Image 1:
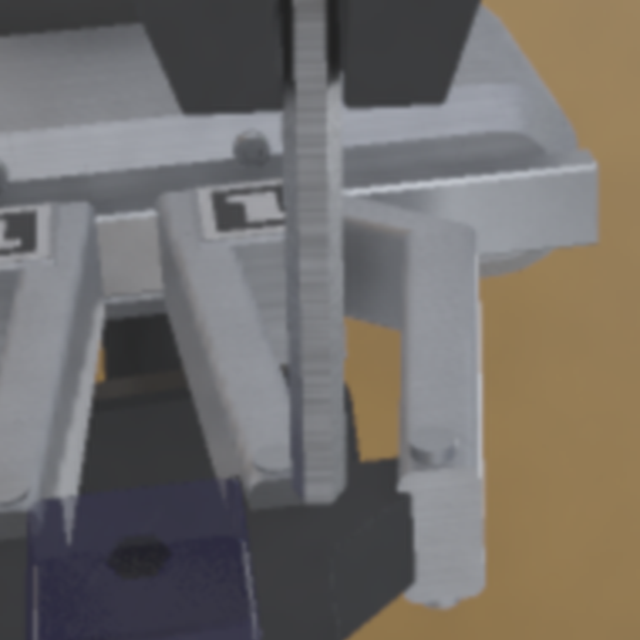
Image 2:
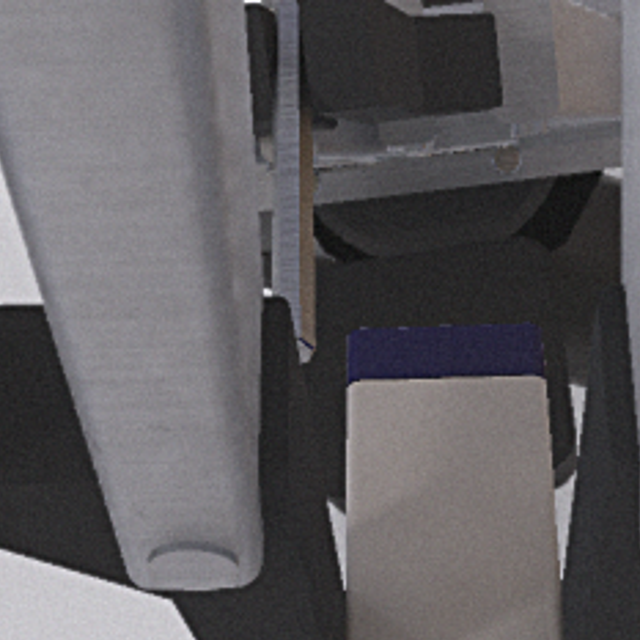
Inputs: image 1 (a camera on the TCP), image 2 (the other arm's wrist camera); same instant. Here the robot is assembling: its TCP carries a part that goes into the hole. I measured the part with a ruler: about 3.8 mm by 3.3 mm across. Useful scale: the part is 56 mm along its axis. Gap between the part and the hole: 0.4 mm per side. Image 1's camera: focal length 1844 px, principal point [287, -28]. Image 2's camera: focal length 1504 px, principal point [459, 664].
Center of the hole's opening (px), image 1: [137, 556]
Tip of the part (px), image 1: [318, 489]
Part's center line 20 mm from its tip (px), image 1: [313, 247]
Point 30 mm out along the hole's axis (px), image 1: [98, 188]
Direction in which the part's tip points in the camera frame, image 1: [0.02, 0.91, 0.42]
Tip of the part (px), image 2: [293, 353]
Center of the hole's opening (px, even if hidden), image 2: [446, 384]
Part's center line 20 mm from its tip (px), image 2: [292, 186]
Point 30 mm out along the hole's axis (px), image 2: [438, 137]
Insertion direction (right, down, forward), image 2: [0.03, 0.87, -0.50]
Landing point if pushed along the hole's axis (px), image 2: [292, 386]
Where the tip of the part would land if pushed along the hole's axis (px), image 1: [320, 529]

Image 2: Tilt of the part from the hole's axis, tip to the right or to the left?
Right

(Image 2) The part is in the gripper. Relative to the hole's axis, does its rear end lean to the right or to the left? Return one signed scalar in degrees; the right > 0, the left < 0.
-2

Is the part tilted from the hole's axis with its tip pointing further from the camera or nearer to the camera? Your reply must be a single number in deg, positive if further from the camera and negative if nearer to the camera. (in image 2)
0

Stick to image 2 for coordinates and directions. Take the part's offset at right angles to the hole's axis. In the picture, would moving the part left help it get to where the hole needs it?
No

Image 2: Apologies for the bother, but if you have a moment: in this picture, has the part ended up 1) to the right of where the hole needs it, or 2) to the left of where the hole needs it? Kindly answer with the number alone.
2

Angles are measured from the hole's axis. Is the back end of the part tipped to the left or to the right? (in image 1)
right

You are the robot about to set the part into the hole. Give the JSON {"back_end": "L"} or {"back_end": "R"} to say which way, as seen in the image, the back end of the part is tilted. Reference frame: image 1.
{"back_end": "R"}
